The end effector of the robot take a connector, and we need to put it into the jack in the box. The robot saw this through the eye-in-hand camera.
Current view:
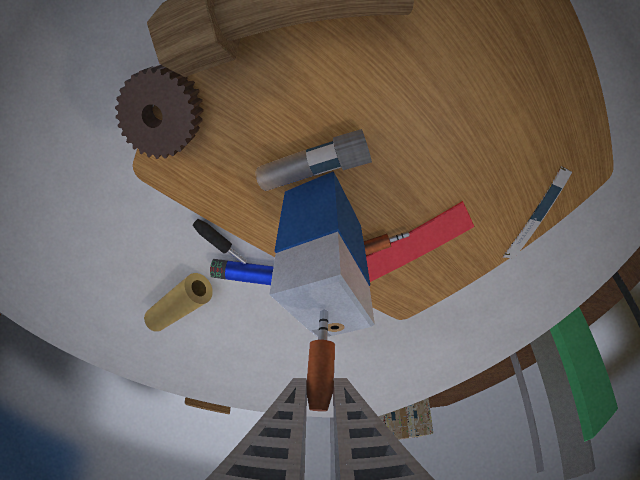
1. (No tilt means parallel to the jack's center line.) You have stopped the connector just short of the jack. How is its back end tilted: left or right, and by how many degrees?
Left, 3°
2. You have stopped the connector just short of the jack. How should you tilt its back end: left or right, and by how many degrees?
Right, 3°
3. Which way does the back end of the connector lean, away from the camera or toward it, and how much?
Away from the camera, 3 degrees.
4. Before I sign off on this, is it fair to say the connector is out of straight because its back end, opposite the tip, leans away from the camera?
Yes
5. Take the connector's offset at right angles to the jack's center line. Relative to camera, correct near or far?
Far
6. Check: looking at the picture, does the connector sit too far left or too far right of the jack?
Too far left
